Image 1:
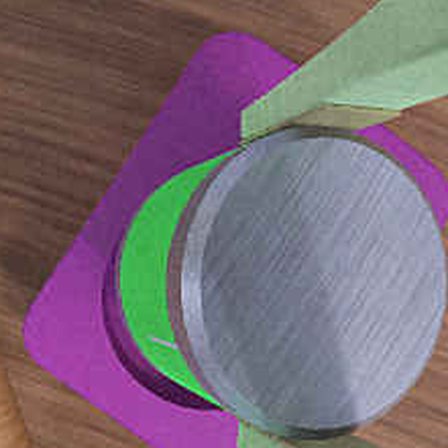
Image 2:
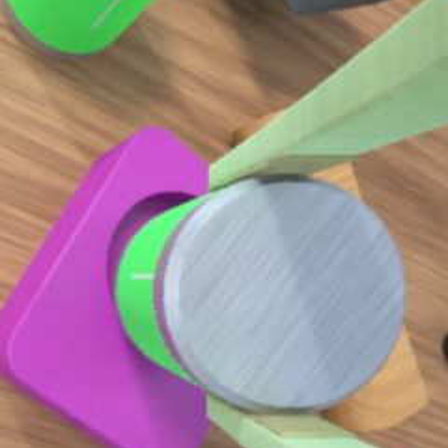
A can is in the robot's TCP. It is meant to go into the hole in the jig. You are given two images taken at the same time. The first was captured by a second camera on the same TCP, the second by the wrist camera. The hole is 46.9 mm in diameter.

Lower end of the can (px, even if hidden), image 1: (220, 277)
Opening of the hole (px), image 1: (213, 300)
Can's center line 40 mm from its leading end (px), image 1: (314, 283)
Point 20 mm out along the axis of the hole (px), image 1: (217, 315)
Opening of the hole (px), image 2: (180, 272)
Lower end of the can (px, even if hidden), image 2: (192, 289)
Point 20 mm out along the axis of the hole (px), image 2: (232, 264)
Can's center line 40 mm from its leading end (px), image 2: (273, 293)
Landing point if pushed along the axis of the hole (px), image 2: (177, 291)
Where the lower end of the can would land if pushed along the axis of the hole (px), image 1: (219, 274)

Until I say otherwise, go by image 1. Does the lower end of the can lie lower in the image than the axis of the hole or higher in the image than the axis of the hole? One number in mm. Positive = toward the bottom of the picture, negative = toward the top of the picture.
-5.3

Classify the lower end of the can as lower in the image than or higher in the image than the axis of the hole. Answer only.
Higher

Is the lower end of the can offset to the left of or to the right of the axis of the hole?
Right

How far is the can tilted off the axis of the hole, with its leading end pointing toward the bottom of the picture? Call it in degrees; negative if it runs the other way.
5

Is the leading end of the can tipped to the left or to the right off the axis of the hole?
Left

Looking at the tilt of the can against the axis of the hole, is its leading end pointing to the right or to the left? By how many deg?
Left, 18°
